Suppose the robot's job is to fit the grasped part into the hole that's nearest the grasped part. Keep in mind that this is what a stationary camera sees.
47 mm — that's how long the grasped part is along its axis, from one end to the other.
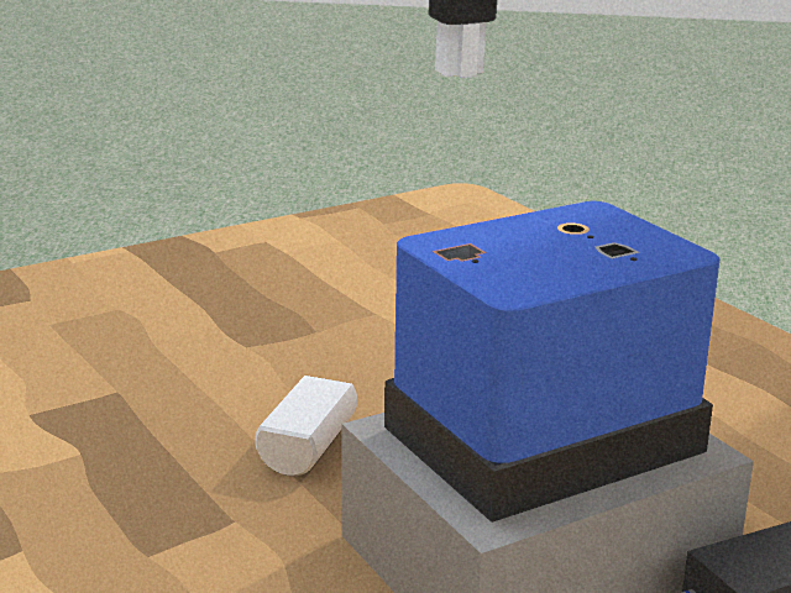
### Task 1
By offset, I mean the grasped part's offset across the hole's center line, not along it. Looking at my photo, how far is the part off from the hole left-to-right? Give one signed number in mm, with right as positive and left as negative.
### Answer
-2 mm
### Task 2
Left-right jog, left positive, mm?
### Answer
-2 mm
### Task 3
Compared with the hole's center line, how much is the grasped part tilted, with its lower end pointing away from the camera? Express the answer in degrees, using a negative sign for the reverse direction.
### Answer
2
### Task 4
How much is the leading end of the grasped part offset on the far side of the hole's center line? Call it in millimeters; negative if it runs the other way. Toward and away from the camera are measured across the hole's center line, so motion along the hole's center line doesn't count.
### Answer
-3
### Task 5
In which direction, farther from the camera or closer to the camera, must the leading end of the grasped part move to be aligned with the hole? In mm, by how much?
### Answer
Farther, 3 mm
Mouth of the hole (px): (459, 252)
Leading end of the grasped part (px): (458, 72)
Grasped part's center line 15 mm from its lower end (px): (462, 18)
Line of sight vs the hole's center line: 68°
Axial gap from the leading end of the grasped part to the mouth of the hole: 55 mm
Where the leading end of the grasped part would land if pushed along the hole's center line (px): (452, 256)
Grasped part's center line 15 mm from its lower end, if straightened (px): (460, 17)
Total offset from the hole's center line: 4 mm
